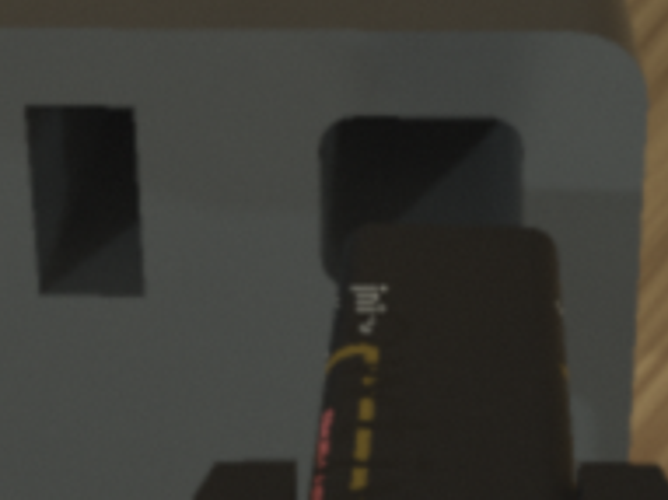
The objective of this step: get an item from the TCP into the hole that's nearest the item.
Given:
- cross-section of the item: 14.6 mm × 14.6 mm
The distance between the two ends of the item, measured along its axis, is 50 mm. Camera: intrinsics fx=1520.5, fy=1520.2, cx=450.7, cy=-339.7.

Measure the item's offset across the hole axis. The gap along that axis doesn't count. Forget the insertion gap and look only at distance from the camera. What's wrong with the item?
Too close to the camera.
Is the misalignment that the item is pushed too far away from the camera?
No
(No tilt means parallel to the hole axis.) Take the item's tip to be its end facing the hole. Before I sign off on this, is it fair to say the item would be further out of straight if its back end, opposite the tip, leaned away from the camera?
No
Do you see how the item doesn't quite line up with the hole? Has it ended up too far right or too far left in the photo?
It's ended up too far right.
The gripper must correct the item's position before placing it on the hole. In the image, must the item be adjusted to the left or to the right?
To the left
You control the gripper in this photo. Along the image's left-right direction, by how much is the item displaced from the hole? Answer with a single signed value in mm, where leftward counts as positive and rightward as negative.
-2 mm
